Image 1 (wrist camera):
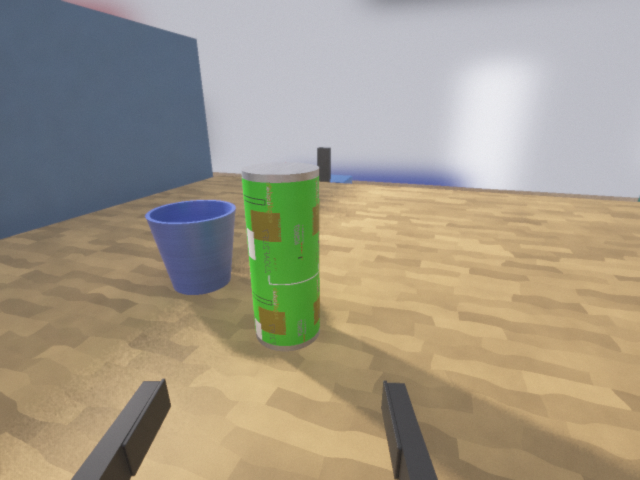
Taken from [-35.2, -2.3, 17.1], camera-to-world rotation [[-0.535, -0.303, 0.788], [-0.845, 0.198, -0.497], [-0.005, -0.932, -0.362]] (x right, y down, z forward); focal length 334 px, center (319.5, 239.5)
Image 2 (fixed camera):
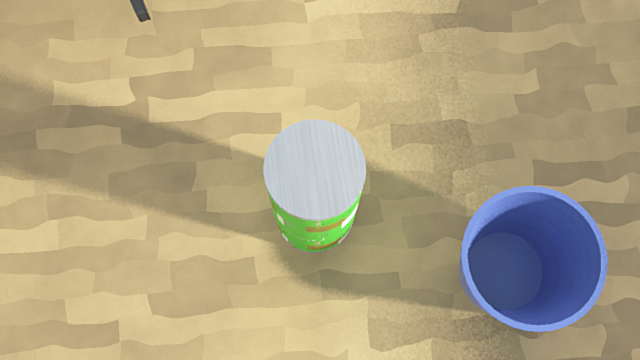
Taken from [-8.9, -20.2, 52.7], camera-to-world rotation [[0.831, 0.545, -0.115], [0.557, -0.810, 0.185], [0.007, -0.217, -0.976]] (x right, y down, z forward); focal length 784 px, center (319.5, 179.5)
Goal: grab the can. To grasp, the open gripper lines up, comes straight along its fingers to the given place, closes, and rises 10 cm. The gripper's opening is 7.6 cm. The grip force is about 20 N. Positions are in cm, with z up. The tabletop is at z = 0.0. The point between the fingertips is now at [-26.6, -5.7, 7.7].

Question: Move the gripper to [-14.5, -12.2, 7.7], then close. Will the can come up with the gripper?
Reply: Yes

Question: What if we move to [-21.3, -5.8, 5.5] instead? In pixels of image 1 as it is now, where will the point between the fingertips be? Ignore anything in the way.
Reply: [233, 355]

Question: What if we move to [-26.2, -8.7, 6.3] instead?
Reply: [336, 382]

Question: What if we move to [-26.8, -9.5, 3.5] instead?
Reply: [357, 431]

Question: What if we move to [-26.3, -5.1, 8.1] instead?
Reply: [253, 388]
